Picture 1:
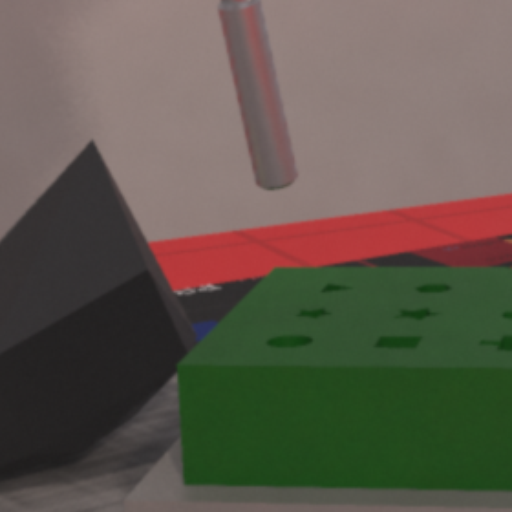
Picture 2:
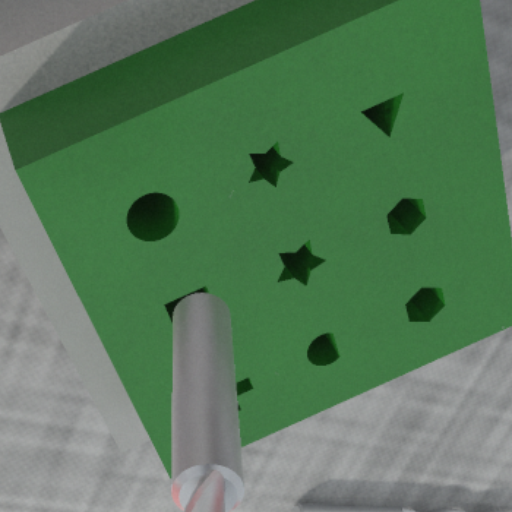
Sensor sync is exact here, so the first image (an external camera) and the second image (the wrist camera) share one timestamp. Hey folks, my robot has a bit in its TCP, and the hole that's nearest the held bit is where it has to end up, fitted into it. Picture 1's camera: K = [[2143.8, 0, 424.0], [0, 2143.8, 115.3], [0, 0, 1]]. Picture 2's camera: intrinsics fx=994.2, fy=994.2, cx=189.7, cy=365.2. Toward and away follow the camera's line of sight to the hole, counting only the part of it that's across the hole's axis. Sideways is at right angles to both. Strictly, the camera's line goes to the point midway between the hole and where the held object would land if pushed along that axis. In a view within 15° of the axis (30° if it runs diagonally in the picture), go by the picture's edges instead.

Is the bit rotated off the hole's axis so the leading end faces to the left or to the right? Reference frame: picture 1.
Right
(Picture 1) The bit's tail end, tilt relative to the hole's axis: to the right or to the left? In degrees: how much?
Left, 8.6 degrees
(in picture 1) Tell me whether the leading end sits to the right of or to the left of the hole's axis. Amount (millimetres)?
Left, 1 mm
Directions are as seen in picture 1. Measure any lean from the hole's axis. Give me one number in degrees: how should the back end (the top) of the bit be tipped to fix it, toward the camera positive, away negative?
-12.2°
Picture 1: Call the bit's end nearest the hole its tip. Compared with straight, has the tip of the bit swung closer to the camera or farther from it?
farther
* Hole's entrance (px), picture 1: (289, 341)
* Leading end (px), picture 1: (277, 182)
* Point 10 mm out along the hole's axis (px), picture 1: (286, 269)
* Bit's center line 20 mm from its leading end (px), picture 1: (248, 45)
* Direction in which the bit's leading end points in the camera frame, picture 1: [0.17, 0.91, 0.37]
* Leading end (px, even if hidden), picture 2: (201, 314)
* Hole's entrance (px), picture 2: (153, 217)
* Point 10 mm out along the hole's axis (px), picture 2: (174, 258)
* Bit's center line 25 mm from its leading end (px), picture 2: (207, 482)
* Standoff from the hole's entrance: 22 mm
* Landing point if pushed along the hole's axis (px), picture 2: (149, 214)
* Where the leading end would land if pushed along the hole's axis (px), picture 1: (285, 341)
